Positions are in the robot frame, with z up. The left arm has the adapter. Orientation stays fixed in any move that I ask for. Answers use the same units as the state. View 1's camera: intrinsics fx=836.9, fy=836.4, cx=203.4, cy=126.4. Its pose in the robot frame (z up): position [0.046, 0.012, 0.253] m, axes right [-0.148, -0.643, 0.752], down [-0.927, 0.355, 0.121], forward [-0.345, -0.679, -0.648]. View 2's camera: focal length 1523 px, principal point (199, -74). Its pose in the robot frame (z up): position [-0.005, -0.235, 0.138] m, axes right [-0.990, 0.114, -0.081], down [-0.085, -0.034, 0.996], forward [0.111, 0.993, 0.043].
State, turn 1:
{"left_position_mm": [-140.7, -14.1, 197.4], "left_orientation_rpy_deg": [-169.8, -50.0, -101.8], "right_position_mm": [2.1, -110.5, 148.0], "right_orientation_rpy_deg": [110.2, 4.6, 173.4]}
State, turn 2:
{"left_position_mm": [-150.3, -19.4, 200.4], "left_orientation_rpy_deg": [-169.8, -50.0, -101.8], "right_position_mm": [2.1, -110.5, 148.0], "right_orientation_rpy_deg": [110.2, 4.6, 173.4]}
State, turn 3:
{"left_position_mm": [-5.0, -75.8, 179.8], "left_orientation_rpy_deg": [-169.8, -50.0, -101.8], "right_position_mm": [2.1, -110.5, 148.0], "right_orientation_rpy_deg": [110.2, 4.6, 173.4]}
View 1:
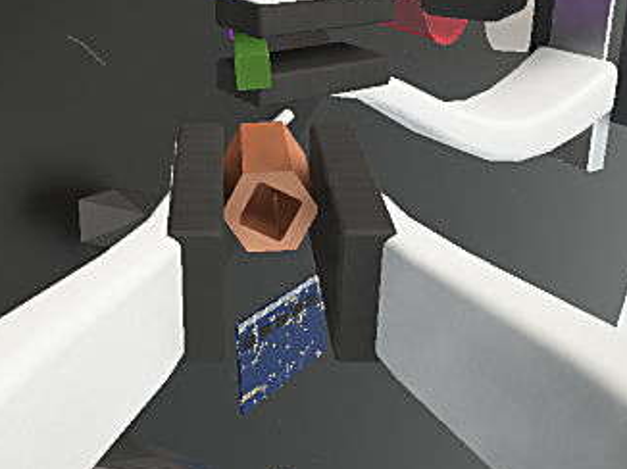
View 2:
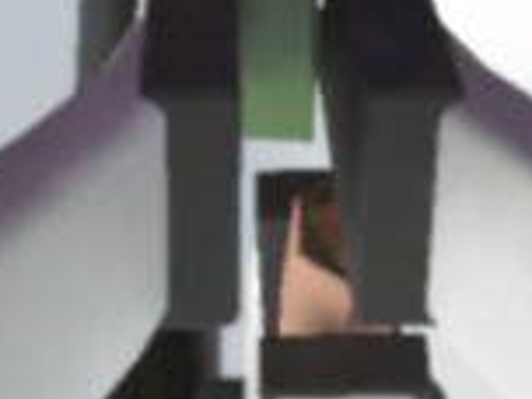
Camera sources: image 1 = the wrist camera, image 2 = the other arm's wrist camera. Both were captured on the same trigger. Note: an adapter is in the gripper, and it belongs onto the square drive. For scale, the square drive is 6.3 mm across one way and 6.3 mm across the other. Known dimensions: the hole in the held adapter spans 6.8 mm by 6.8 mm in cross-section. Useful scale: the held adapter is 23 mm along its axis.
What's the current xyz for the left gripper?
[-5.0, -75.8, 179.8]
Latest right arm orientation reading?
[110.2, 4.6, 173.4]
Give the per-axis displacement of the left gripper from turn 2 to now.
[145.3, -56.4, -20.6]
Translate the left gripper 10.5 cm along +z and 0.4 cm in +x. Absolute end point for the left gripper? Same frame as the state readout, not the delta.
[-1.0, -75.8, 284.8]
